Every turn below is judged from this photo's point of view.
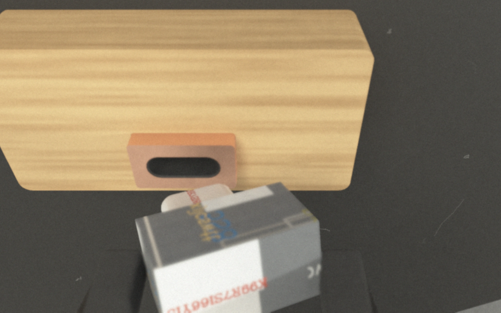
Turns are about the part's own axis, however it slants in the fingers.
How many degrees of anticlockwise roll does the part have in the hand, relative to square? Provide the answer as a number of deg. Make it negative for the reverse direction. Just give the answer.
6
